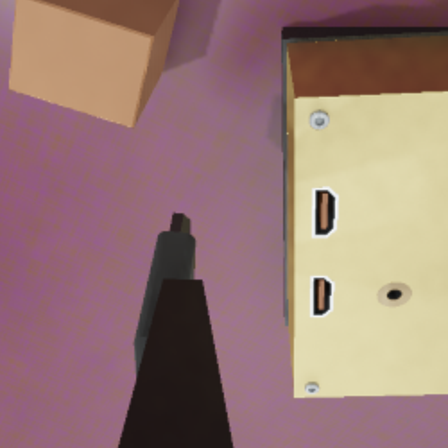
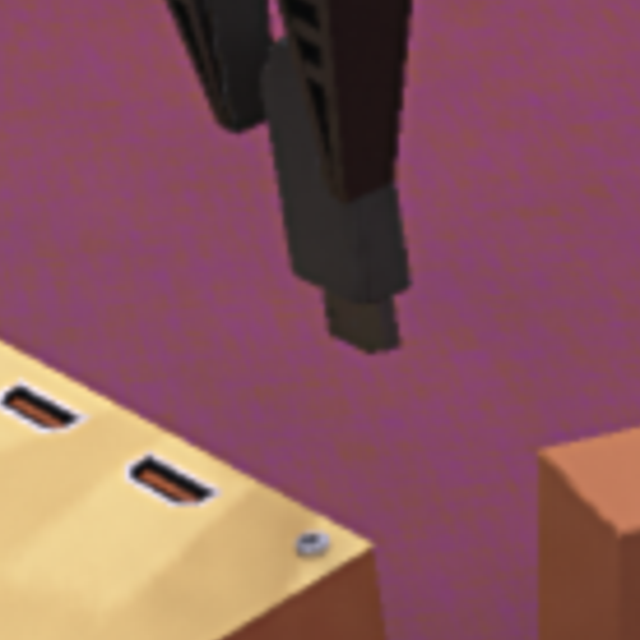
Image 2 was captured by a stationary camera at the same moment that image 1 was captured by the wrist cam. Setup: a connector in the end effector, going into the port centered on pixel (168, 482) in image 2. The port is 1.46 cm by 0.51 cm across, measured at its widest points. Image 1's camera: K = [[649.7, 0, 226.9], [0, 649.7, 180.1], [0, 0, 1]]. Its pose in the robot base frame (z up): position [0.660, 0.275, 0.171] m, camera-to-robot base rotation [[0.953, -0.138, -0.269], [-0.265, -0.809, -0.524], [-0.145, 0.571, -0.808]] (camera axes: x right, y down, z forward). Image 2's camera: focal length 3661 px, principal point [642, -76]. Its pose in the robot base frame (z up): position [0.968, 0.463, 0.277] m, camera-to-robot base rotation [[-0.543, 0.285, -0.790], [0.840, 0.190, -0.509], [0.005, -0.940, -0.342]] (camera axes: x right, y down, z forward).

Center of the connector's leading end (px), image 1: [181, 232]
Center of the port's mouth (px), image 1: [324, 213]
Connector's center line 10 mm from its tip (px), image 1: [176, 262]
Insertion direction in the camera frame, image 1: [0.02, -0.57, 0.82]
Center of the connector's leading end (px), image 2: [361, 340]
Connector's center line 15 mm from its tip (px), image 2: [345, 241]
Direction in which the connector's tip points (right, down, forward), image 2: [0.12, 0.95, 0.29]
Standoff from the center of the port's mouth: 3.6 mm
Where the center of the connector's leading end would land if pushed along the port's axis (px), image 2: [364, 362]
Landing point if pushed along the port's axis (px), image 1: [182, 223]
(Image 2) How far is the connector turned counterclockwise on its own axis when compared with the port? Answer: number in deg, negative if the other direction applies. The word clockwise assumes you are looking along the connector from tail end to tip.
-7
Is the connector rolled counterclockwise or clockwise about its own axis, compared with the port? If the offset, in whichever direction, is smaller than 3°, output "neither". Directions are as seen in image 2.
Clockwise
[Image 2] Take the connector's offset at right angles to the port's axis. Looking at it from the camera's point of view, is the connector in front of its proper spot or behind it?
behind
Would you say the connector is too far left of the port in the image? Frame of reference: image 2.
No
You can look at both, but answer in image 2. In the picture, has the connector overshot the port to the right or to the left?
It has overshot to the right.
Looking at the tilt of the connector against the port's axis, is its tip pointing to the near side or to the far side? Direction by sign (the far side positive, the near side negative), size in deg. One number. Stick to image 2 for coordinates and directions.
-9
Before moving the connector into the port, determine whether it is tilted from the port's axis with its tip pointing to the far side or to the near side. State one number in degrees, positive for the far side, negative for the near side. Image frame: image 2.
-9
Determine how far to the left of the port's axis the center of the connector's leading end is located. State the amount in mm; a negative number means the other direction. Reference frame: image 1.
+36.3
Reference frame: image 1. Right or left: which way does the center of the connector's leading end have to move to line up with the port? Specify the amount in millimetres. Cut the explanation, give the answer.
36.3 mm right
